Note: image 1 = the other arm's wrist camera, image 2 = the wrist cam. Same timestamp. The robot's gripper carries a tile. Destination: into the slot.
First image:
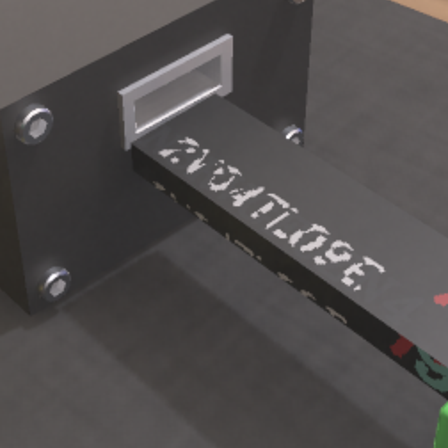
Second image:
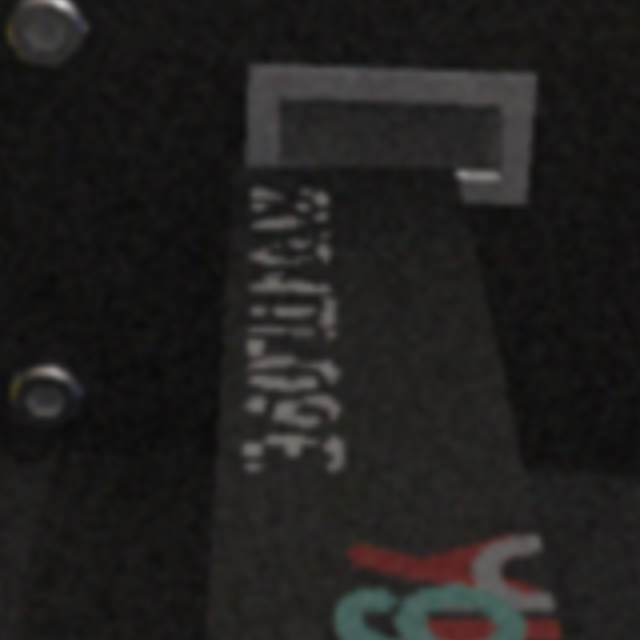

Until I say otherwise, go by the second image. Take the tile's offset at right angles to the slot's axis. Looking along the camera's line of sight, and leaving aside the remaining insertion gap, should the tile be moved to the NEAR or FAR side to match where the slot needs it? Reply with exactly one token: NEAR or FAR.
NEAR

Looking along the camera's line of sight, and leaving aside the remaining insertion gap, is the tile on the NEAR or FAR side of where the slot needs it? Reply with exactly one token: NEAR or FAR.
FAR

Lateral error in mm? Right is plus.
-4.7 mm

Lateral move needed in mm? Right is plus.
4.7 mm
